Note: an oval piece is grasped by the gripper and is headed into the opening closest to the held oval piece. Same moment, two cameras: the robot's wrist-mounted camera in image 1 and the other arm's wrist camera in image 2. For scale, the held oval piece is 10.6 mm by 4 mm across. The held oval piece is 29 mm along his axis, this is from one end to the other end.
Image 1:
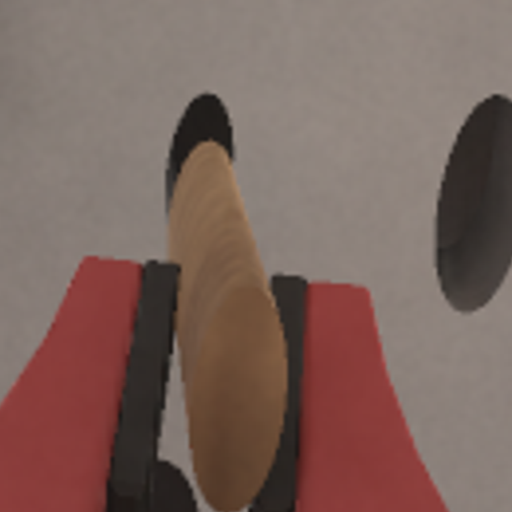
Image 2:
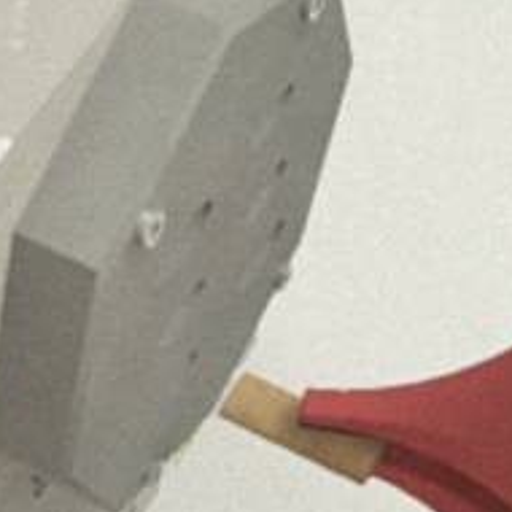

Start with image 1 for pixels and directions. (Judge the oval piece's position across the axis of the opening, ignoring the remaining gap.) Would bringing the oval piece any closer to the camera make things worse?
No
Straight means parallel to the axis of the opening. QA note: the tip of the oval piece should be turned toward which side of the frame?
Right
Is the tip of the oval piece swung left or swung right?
It's swung left.
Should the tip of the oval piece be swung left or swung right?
It should be swung right.
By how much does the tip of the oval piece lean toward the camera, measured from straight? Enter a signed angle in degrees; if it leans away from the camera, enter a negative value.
-2.0°
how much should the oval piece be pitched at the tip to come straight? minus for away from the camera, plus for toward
+2.0°
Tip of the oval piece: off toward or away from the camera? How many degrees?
Away, 2.0°
